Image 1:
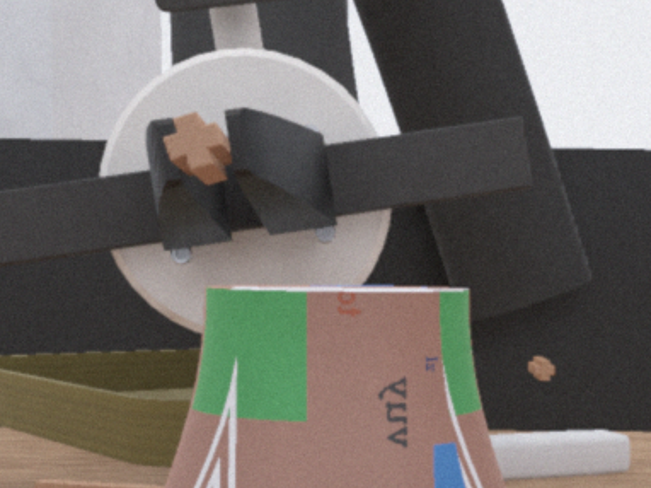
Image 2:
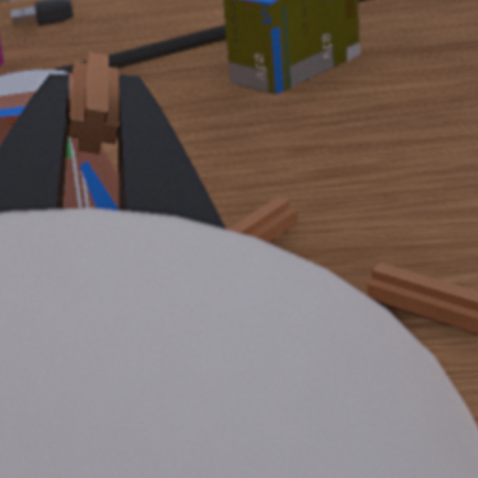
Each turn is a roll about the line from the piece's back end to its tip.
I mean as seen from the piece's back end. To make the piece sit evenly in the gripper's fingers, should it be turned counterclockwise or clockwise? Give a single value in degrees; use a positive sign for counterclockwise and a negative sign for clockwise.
9

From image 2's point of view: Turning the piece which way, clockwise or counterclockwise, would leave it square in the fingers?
counterclockwise

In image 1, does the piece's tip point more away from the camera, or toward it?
toward
